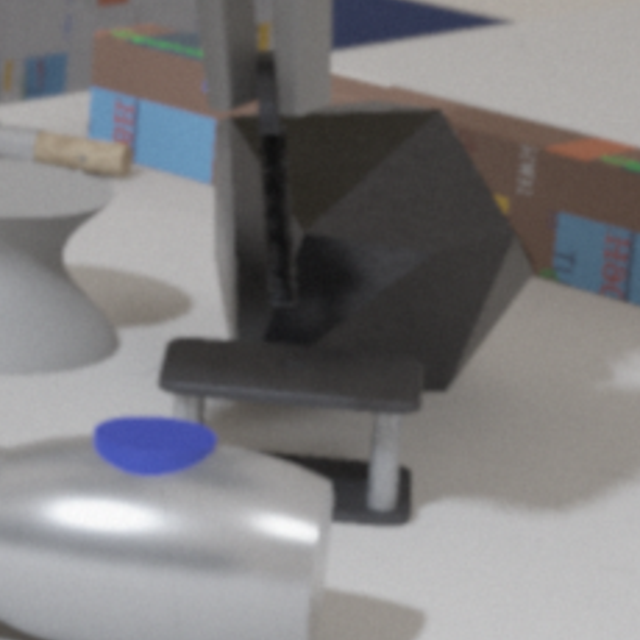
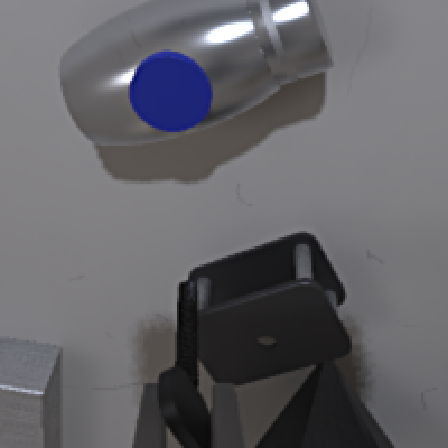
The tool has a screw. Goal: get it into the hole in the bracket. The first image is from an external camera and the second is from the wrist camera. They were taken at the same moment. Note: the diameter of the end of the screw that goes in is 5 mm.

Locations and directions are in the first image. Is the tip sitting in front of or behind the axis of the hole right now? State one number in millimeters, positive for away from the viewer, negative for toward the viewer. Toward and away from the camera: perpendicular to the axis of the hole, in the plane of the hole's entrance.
-47
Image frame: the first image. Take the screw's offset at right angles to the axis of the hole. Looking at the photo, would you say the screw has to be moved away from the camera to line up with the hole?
Yes
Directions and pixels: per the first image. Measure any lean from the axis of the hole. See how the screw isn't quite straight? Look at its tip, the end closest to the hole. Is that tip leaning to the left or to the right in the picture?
Right
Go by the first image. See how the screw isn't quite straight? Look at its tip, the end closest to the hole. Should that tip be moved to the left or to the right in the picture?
Left
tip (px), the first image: (283, 303)
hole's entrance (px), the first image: (294, 365)
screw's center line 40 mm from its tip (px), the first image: (267, 66)
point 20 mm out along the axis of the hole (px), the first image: (303, 258)
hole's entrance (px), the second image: (266, 343)
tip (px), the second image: (187, 288)
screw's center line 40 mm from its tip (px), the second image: (186, 431)
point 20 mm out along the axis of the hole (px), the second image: (264, 401)
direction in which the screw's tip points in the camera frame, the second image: [-0.01, -0.37, 0.93]
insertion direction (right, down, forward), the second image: [0.11, -0.43, 0.89]
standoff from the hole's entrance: 24 mm
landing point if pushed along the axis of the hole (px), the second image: (199, 225)
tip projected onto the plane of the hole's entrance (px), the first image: (271, 441)
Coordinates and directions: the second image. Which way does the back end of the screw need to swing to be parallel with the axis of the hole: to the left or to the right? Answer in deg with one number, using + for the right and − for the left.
-7
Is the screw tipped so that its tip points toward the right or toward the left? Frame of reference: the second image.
Its tip points toward the left.
